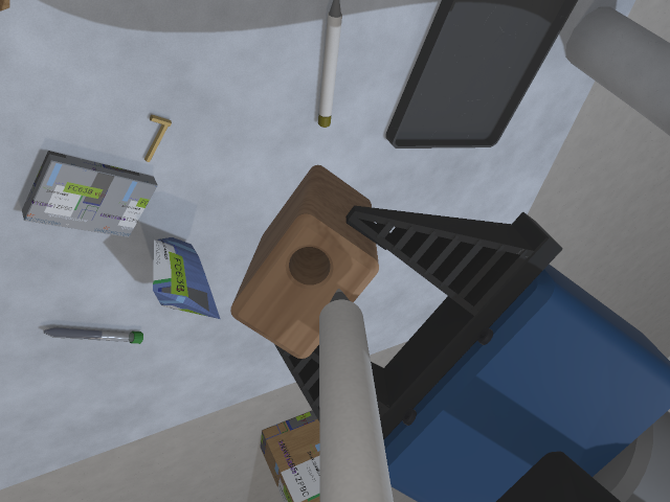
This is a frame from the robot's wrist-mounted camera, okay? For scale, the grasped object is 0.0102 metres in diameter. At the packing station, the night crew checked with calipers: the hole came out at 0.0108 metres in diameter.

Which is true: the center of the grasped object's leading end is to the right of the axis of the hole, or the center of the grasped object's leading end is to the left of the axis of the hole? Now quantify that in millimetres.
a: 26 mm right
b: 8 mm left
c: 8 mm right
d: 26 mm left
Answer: c

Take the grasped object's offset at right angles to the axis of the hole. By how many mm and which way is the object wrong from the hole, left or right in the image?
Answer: 8 mm right

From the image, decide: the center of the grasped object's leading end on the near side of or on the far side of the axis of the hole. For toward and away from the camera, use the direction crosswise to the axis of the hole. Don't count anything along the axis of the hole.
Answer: Far side

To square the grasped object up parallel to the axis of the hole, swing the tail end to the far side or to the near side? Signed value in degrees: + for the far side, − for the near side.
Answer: 1

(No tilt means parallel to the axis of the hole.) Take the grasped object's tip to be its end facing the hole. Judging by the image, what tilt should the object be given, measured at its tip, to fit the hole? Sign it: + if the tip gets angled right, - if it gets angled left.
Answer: 3°

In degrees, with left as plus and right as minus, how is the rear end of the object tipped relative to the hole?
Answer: -3°

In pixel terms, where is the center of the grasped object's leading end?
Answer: (338, 290)

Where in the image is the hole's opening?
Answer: (309, 267)

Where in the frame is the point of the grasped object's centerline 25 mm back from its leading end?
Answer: (342, 338)

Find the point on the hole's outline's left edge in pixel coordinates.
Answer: (288, 265)

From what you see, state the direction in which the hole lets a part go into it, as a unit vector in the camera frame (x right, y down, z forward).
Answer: [0.03, -0.35, 0.94]

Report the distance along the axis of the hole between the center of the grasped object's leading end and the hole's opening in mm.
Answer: 2 mm

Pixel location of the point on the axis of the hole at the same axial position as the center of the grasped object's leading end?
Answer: (308, 270)

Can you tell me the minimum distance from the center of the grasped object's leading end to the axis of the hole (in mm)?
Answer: 9
